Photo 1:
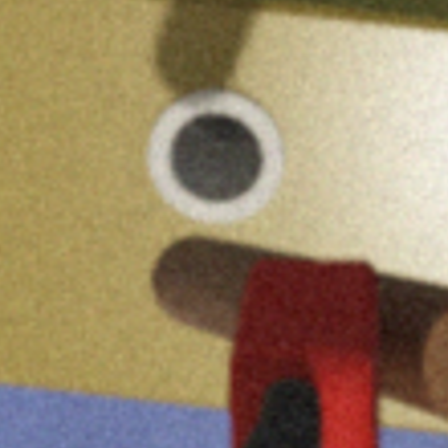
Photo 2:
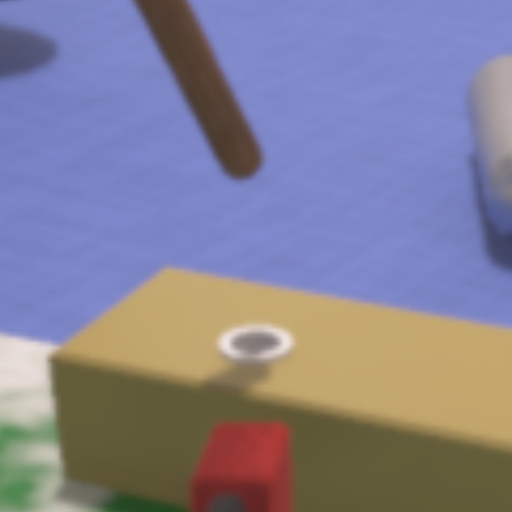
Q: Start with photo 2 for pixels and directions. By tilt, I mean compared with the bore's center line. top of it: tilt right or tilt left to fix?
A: right
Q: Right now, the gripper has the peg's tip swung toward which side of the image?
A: Right
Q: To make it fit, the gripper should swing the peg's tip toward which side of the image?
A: Left
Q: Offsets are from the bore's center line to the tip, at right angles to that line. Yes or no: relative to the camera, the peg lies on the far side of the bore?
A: Yes
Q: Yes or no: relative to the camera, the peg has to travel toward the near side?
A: Yes
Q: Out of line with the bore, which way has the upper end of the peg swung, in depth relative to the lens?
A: Toward the lens
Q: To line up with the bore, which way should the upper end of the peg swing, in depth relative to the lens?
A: Away from the lens
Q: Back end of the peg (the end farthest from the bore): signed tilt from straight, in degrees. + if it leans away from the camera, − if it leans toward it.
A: -8°
